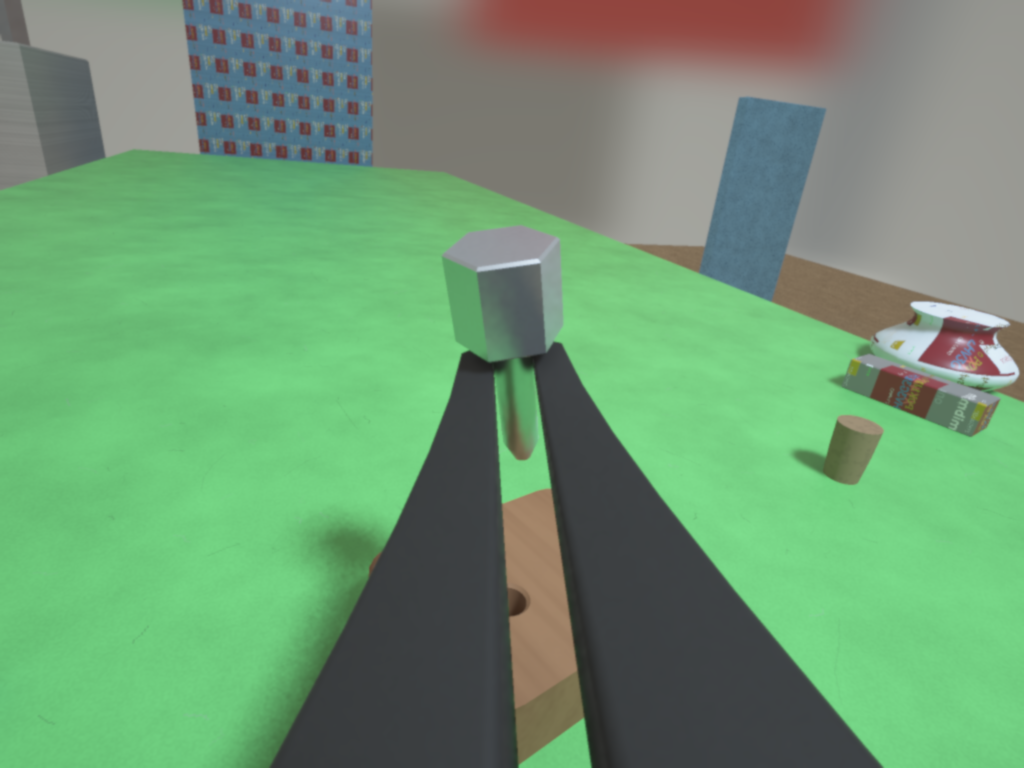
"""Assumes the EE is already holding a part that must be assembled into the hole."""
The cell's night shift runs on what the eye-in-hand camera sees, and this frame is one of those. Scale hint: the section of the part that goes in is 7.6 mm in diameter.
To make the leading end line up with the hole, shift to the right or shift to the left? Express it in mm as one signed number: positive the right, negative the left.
+0.5

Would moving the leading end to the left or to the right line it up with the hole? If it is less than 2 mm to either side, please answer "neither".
neither

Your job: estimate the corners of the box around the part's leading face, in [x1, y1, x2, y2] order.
[513, 448, 531, 460]

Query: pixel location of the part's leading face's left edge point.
(513,454)

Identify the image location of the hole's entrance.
(507,598)

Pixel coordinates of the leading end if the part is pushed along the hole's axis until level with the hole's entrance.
(506,589)

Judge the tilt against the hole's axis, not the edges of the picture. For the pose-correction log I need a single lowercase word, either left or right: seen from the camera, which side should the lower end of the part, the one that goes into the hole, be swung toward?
left

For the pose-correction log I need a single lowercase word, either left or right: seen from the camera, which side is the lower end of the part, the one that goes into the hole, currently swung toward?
right

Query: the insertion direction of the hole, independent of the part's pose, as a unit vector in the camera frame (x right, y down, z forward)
[-0.10, 0.91, 0.41]

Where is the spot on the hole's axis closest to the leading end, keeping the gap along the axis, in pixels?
(524,462)

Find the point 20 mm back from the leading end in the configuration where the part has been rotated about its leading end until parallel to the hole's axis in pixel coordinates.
(532,368)

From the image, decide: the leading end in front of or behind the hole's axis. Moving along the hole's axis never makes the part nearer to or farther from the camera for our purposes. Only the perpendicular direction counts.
Behind

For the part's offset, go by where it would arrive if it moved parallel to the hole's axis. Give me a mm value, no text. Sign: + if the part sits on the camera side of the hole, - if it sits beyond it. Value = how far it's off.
-2.9

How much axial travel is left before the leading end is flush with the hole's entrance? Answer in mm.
37.6 mm

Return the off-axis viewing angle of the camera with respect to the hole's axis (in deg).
46

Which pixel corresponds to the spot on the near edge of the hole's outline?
(505,613)

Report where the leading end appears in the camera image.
(522,454)

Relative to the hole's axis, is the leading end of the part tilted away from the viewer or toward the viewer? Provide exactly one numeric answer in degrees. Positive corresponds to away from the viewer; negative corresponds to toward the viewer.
+11

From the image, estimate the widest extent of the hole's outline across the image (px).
39

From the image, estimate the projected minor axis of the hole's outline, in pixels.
29

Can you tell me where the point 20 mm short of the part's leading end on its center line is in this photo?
(514,376)

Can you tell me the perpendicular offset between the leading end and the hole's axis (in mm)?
2.9
